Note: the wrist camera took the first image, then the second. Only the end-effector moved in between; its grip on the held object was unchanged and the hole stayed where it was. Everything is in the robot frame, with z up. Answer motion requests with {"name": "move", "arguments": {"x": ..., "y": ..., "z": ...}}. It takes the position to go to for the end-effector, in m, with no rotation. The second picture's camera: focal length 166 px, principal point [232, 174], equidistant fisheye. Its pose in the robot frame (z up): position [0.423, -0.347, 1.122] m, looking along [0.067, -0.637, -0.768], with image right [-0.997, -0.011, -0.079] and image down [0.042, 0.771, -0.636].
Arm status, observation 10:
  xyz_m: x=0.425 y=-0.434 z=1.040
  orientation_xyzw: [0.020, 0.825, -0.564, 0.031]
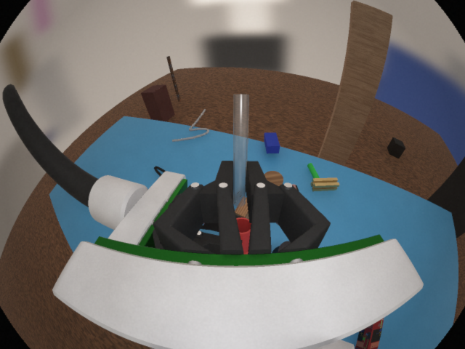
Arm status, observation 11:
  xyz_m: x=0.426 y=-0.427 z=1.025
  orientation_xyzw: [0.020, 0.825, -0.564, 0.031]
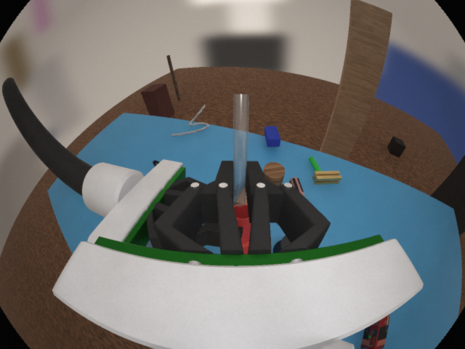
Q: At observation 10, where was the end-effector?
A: x=0.425 y=-0.434 z=1.040
